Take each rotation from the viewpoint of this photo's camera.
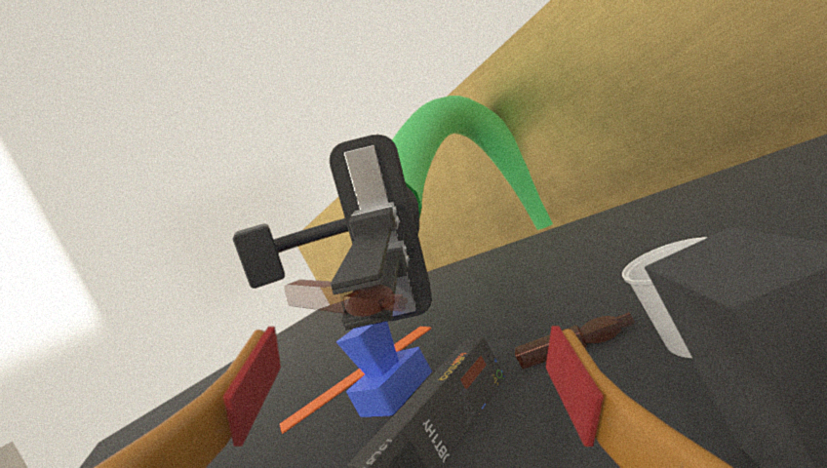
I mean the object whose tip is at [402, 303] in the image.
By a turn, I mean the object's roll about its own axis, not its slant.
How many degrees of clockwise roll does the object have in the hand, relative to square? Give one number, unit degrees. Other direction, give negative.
6
